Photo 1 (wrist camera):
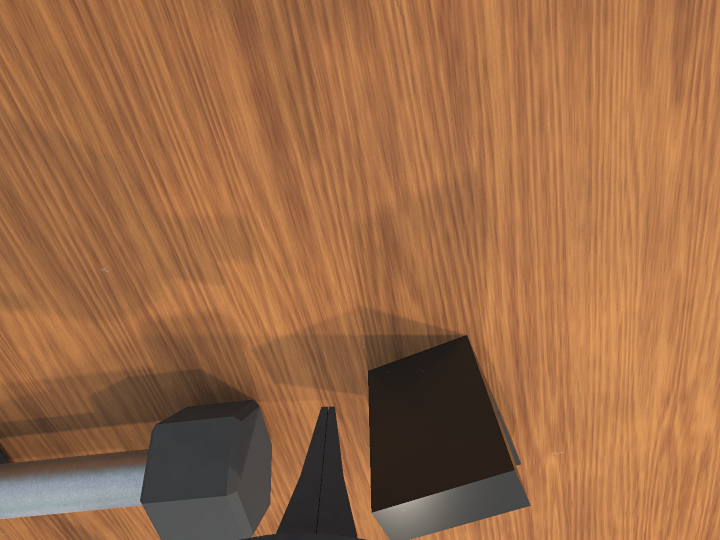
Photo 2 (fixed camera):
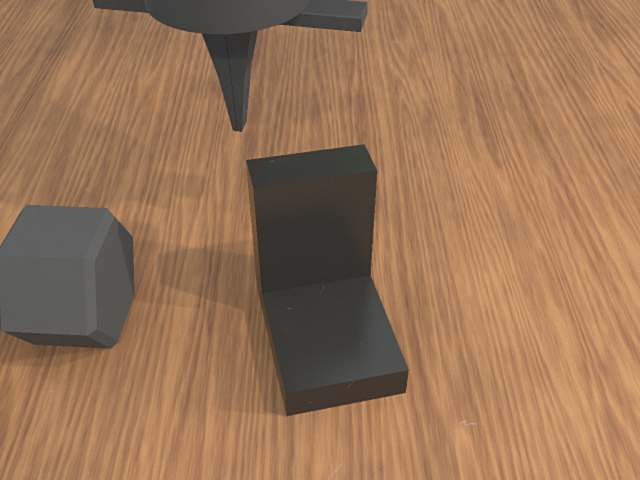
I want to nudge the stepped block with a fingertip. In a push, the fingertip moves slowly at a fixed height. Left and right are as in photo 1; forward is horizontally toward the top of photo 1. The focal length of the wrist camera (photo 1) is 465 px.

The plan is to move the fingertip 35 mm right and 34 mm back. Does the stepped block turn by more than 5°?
No.

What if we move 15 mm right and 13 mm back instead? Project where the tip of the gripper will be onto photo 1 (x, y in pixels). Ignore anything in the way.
(375, 444)

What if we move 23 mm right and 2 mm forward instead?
(402, 408)
